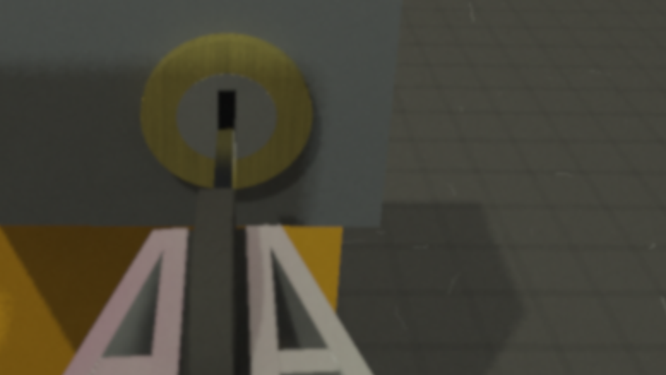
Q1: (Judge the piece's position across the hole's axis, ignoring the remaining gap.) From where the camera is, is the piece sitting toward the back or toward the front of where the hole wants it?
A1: front
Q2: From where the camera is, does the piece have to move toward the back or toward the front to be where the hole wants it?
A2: back
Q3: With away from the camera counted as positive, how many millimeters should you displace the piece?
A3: 0.8 mm
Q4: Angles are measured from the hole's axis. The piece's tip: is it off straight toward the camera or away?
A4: Away, by 10°.
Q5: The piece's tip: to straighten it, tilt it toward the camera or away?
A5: Toward, by 10°.
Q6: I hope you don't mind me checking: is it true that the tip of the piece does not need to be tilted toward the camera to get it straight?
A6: No
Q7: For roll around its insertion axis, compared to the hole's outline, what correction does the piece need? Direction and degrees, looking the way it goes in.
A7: Clockwise 3°
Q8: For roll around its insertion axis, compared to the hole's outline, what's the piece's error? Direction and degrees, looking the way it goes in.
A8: Counterclockwise 3°
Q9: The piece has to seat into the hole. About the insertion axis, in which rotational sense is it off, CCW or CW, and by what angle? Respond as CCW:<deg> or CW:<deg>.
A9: CCW:3
